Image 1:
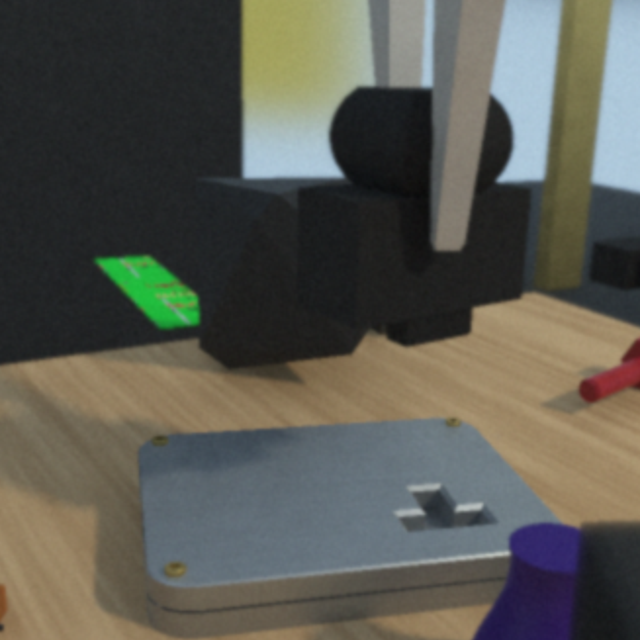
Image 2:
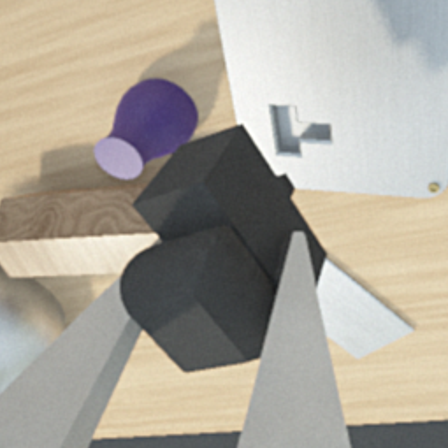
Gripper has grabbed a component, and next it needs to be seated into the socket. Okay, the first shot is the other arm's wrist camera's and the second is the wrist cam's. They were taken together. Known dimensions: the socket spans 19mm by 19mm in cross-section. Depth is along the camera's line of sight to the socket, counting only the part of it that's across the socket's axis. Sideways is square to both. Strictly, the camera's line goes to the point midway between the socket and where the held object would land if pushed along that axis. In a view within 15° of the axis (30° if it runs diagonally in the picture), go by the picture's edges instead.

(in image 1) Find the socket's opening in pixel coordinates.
(438, 505)

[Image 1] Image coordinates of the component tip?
(411, 330)

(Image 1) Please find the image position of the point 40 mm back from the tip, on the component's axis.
(422, 130)

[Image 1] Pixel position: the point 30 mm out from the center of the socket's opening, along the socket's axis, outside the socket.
(446, 377)

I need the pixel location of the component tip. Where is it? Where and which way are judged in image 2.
(264, 187)

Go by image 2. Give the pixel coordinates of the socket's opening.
(301, 132)

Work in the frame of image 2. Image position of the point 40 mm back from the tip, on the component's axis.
(203, 306)

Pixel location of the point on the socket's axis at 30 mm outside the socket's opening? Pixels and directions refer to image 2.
(274, 187)

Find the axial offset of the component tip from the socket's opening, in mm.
40 mm

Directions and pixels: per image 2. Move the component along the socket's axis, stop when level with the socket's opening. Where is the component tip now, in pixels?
(303, 112)

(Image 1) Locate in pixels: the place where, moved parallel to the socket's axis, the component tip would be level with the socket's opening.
(401, 505)

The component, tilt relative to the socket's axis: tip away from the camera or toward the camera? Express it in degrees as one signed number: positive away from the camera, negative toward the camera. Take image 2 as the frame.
0.0

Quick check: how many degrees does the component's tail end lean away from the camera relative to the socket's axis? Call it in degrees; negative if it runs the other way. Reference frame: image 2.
0.0

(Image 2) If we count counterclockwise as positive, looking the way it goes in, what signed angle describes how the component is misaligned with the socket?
23.5°

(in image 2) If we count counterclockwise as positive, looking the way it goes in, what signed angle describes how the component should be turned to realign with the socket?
-23.5°

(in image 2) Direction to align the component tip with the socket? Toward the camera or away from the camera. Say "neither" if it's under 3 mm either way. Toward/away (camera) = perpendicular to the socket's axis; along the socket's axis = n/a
Away

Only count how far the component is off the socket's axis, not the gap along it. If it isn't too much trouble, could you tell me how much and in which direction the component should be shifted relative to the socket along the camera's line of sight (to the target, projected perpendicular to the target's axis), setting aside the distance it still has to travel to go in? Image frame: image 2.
8 mm away from the camera

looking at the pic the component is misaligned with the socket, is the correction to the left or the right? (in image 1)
to the right

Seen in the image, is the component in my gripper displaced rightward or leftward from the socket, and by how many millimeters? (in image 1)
Leftward, 8 mm
